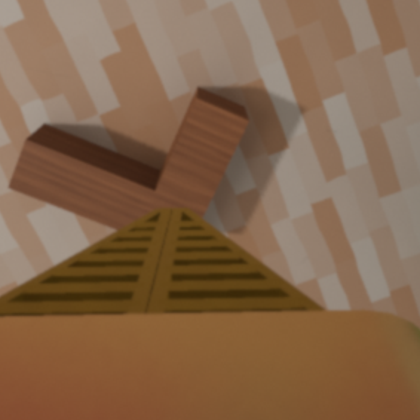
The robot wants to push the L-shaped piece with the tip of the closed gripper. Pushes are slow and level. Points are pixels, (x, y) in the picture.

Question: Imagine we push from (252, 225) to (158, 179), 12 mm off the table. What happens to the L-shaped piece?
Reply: It slides along with almost no turn.
